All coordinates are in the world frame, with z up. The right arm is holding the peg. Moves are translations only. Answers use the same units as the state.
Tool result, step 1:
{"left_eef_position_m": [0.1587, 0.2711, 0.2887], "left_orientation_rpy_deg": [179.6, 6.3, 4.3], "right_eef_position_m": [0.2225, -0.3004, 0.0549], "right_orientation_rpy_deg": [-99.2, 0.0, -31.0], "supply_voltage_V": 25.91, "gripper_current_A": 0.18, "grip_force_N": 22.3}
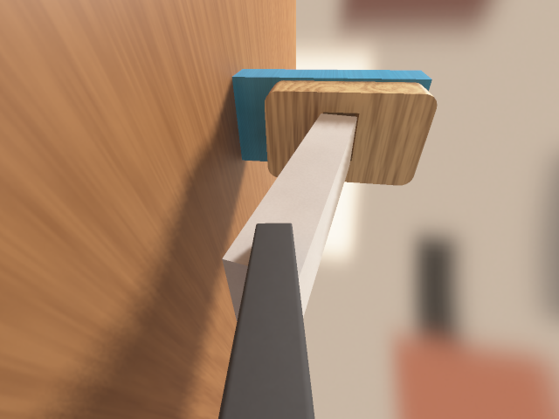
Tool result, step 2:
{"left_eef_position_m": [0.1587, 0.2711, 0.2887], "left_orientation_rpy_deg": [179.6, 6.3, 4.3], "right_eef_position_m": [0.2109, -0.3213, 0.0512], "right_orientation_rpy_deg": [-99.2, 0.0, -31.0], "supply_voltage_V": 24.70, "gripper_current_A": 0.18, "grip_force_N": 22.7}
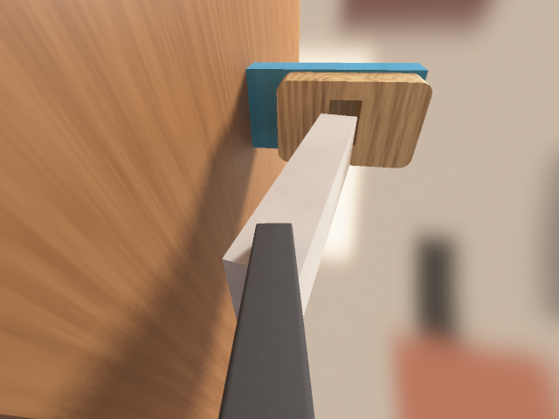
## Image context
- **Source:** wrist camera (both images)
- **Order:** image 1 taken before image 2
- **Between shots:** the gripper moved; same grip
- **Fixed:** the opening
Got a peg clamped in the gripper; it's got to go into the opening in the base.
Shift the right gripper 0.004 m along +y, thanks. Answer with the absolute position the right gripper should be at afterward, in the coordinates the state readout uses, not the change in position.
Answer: [0.2109, -0.3173, 0.0512]
